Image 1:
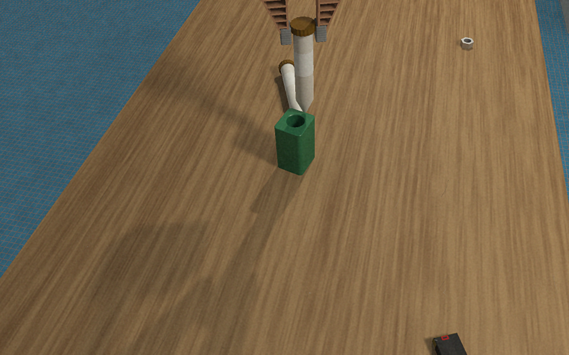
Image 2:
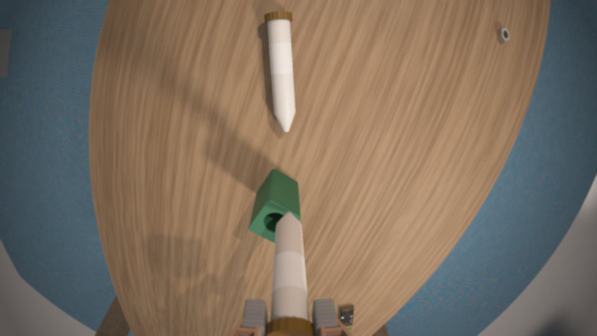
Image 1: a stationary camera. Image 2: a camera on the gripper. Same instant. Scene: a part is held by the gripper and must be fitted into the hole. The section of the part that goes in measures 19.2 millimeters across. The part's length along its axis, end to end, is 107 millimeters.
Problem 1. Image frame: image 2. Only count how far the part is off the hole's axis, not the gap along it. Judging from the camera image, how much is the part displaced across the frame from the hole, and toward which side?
11 mm toward the right
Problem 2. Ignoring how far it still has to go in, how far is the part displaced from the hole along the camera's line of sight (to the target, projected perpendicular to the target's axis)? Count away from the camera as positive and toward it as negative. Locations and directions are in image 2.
-12 mm
